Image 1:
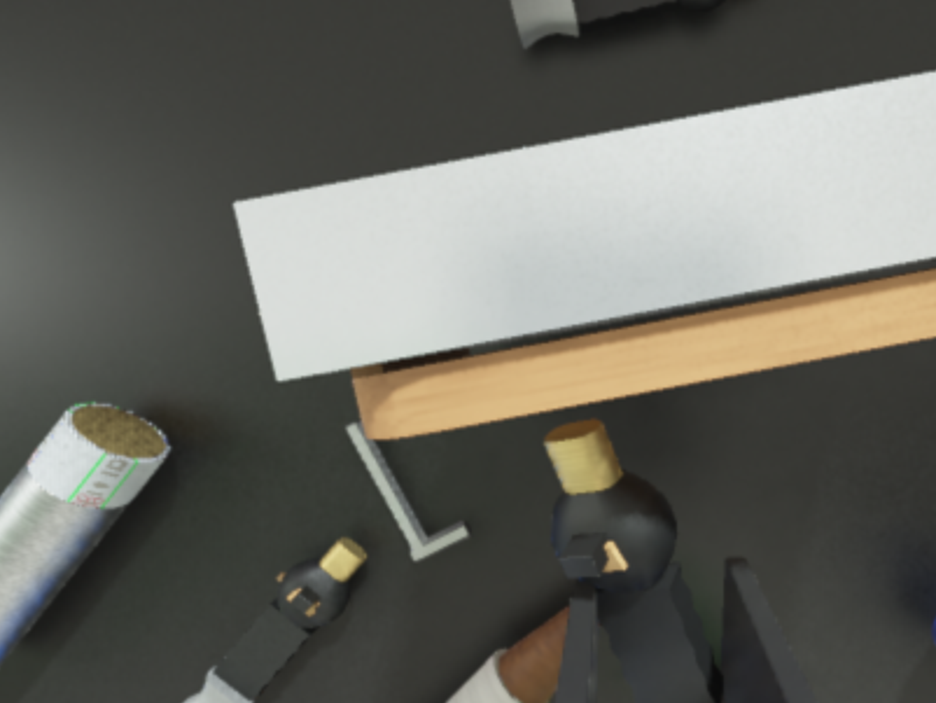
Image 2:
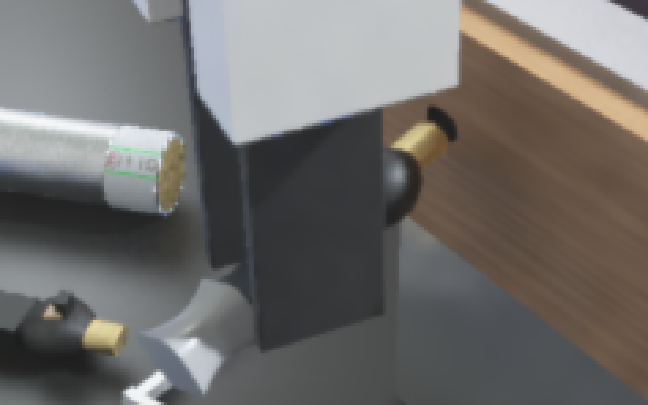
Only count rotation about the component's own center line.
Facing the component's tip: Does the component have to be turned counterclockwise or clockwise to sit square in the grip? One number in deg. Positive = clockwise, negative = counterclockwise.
-21
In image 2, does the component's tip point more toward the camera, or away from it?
Away
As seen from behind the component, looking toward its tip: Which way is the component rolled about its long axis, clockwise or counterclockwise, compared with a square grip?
Counterclockwise
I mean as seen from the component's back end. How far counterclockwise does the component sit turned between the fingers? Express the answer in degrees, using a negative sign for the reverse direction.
21
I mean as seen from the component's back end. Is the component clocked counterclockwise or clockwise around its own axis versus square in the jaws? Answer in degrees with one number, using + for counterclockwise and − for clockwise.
21
